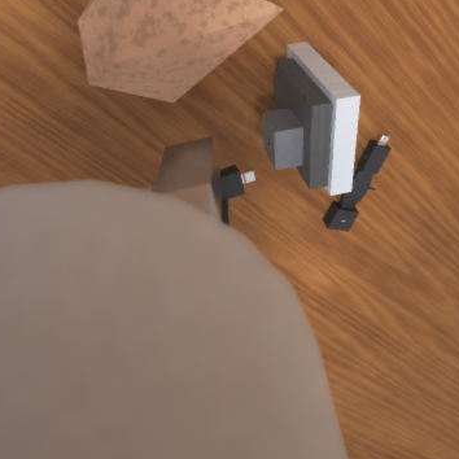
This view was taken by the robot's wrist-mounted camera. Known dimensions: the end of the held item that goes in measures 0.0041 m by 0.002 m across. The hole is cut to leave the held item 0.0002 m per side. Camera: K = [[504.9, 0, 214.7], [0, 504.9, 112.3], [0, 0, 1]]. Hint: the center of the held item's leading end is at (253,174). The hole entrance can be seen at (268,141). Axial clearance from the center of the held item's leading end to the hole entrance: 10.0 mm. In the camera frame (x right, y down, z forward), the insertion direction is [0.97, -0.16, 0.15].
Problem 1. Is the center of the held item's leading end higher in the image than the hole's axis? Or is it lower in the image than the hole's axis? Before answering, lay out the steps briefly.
Tip at (253,174), hole at (268,141)
Gap along the axis ≈ 10.0 mm
Pushed straight in, it lands at (281,169)
Its miss has a component of 29.9 px down in the image
Scale that way ≈ 2.86 px/mm
Offset = 29.9 / 2.86 = 10.5 mm
Answer: Lower

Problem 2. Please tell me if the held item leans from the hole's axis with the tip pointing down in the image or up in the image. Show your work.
Tip at (253,174)
10 mm back along its center line: (225,183)
If it were straight, that would be at (224,179)
The difference has a component of 4.2 px down in the image
At about 3.02 px/mm, that's 4.2 / 3.02 = 1.4 mm
Its tail end leans asin(1.4 / 10) = 8° that way, so its tip points up in the image
Answer: Up

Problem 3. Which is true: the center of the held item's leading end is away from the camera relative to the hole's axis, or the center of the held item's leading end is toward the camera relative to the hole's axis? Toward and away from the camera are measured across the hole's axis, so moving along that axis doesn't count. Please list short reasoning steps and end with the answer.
Tip at (253,174), hole at (268,141)
Gap along the axis ≈ 10.0 mm
Pushed straight in, it lands at (281,169)
Its miss has a component of 7.5 px toward the camera
Scale that way ≈ 0.72 px/mm
Offset = 7.5 / 0.72 = 10.4 mm
Answer: Toward

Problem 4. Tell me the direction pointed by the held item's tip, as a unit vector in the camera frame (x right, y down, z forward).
[0.94, -0.30, 0.18]
